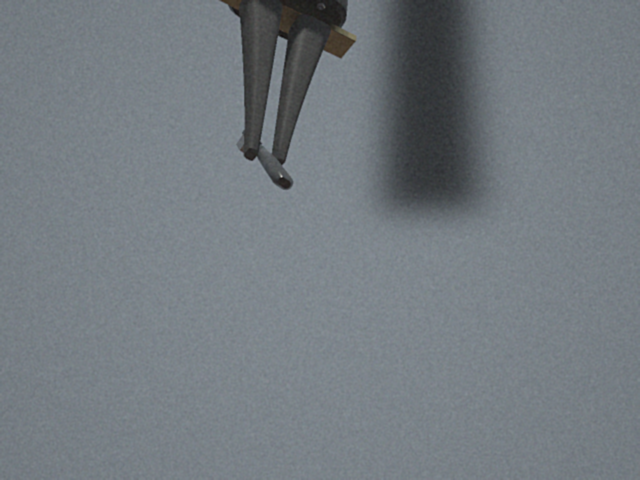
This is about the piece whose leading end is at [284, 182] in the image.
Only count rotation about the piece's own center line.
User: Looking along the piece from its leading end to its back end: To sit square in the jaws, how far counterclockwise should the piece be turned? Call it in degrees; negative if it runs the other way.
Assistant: 14
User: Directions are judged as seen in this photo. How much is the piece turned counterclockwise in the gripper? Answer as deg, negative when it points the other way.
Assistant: -14
